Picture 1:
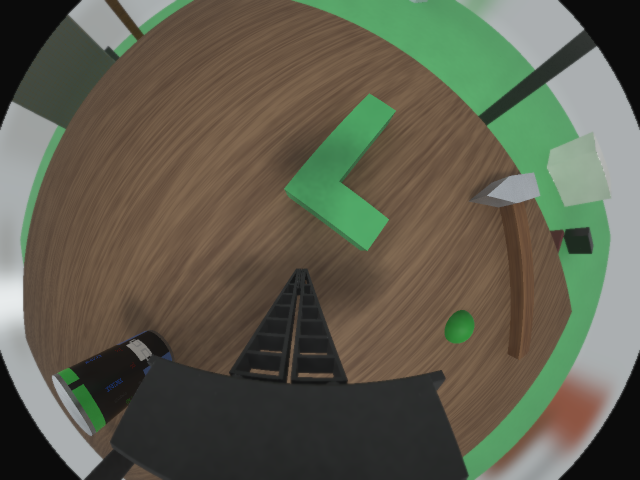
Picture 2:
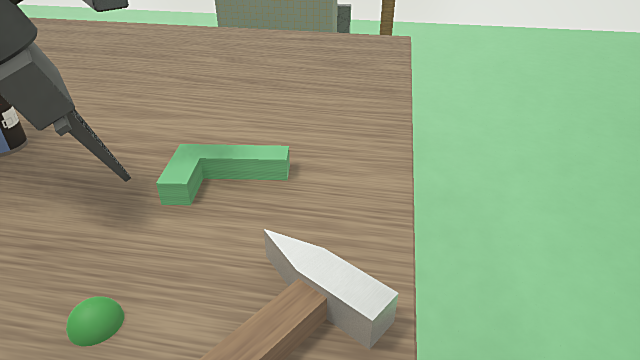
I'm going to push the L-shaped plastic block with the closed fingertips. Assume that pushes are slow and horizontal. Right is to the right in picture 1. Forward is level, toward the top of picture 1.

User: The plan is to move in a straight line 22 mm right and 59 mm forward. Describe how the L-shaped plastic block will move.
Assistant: It slides along with almost no turn.
